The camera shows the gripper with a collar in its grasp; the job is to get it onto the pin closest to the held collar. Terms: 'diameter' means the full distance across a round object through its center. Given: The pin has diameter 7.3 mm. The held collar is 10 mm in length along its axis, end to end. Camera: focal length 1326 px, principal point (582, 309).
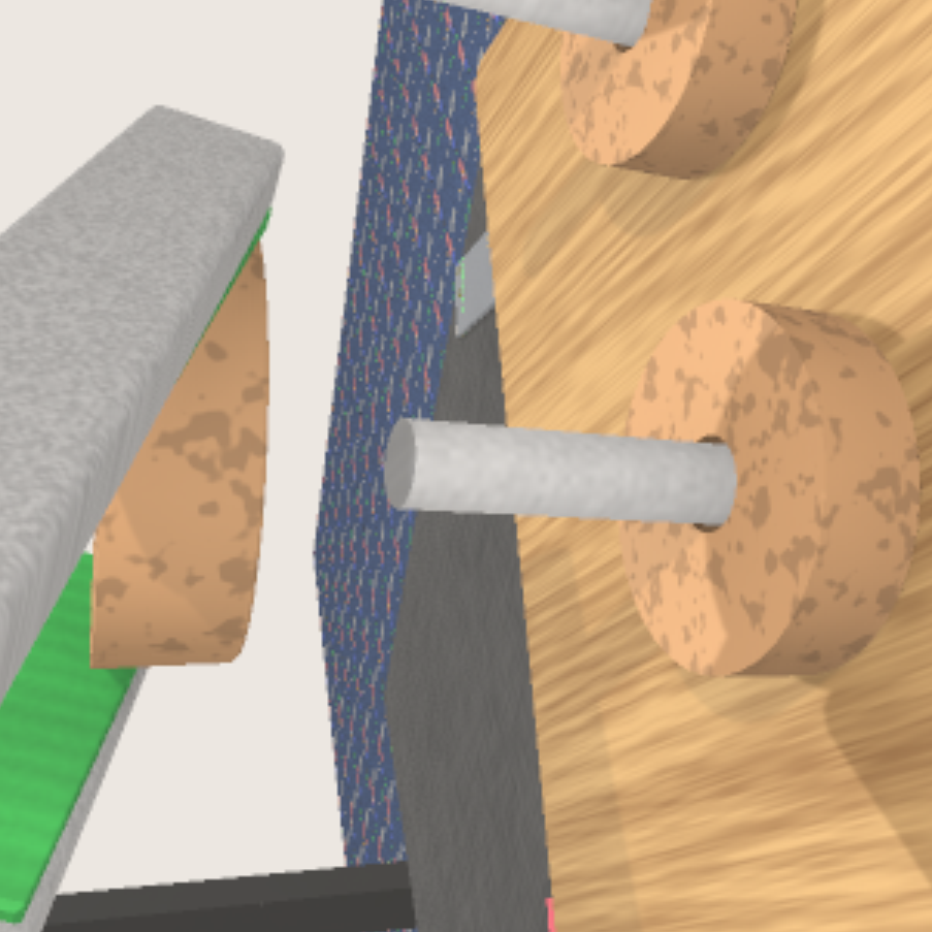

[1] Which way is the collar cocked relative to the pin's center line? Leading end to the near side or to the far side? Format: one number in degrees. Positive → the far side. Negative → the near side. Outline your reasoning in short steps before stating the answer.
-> If it were straight, the collar would be seen about 77° from end-on
It's seen about 84° from end-on
Its tail end leans 84 - 77 = 7° to the far side, so its leading end points to the near side
=> -7

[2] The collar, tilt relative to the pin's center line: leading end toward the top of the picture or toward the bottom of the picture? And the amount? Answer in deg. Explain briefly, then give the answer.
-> Leading end at (239, 437)
10 mm back along its center line: (103, 435)
If it were straight, that would be at (105, 427)
The difference has a component of 7.9 px toward the bottom of the picture
At about 13.42 px/mm, that's 7.9 / 13.42 = 0.6 mm
Its tail end leans asin(0.6 / 10) = 3° that way, so its leading end points toward the top of the picture
=> Up, 3°
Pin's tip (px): (399, 463)
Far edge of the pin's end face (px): (384, 461)
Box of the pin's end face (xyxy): [384, 418, 415, 508]
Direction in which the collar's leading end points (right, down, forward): [0.94, 0.05, 0.35]
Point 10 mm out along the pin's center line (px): (278, 455)
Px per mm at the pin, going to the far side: 4.2
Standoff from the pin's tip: 12.7 mm
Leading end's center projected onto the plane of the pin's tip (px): (393, 448)
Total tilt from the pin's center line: 8°
